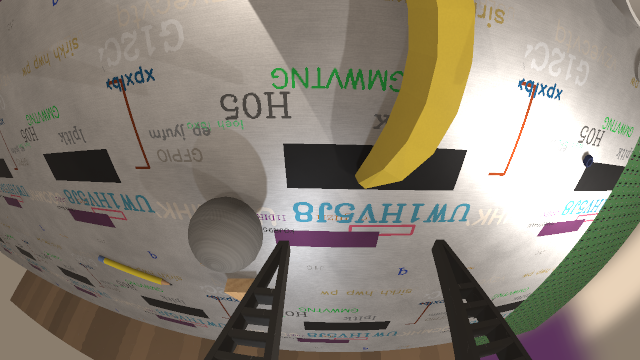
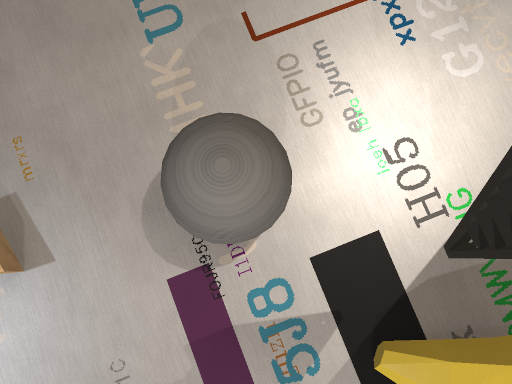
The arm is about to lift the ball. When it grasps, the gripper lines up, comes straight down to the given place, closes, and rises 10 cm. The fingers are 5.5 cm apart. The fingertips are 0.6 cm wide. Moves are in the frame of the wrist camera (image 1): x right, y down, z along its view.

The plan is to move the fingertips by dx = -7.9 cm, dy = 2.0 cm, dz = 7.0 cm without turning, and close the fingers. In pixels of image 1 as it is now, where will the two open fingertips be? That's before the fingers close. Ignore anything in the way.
(190, 243) and (264, 250)

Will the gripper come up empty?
No

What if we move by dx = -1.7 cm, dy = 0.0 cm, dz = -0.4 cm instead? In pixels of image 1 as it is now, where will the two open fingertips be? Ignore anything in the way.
(241, 246) and (394, 250)

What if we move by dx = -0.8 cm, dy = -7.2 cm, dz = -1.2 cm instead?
(266, 45) and (421, 49)

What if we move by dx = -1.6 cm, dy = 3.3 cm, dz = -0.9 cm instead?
(248, 331) and (395, 335)
